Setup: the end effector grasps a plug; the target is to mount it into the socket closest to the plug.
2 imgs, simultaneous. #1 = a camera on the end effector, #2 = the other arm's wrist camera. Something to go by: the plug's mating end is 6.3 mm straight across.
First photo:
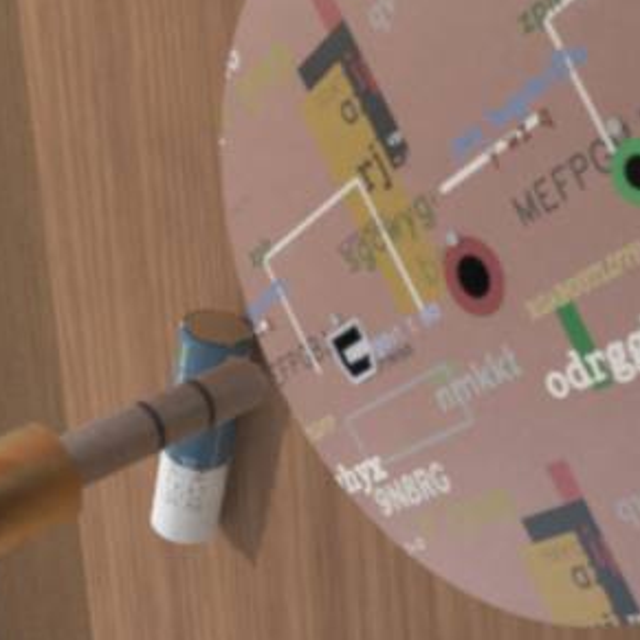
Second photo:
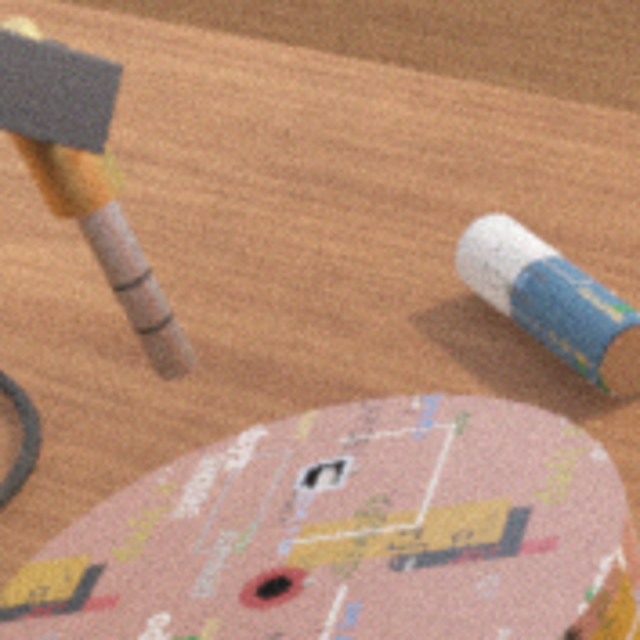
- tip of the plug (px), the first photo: (253, 378)
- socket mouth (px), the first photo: (473, 276)
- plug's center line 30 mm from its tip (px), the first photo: (51, 471)
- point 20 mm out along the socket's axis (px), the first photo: (367, 319)
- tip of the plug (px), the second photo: (179, 373)
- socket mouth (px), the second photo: (274, 587)
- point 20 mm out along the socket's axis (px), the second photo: (229, 483)
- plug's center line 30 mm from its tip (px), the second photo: (88, 196)
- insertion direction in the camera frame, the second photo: [0.24, 0.75, 0.62]
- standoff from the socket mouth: 39.0 mm
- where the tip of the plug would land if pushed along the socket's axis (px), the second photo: (268, 584)
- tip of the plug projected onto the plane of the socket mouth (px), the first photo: (472, 288)
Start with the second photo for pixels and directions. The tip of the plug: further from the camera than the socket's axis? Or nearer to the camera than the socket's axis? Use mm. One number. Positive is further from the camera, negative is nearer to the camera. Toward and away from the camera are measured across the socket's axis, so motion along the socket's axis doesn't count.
+1.7
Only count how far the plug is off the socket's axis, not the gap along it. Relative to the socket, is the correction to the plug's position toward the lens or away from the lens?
Toward the lens
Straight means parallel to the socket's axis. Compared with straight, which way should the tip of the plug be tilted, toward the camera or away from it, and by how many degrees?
Toward the camera, 3°
